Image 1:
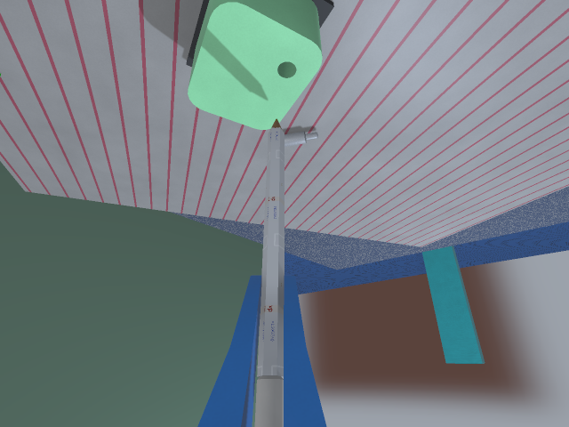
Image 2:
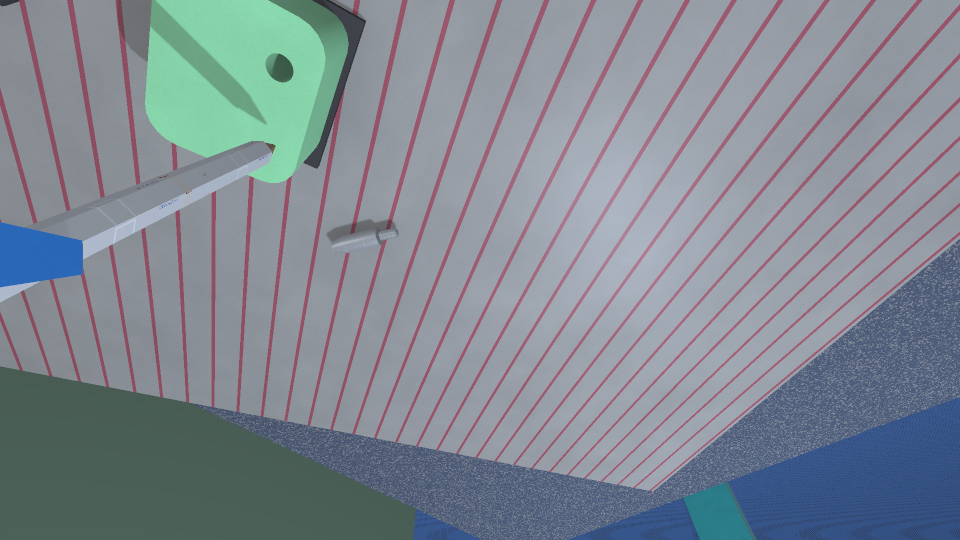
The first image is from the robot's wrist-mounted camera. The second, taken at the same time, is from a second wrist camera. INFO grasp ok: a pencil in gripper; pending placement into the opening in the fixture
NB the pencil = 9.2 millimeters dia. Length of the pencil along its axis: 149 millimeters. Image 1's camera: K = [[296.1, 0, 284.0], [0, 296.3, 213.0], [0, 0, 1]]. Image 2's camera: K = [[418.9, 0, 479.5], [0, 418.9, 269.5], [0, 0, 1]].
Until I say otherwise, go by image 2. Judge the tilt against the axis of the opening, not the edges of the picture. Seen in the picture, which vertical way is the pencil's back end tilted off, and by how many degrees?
Up, 9°
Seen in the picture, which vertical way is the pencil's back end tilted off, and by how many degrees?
Up, 9°
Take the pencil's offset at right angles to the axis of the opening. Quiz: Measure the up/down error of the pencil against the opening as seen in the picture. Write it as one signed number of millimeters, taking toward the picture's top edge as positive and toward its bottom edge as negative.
-26.2 mm
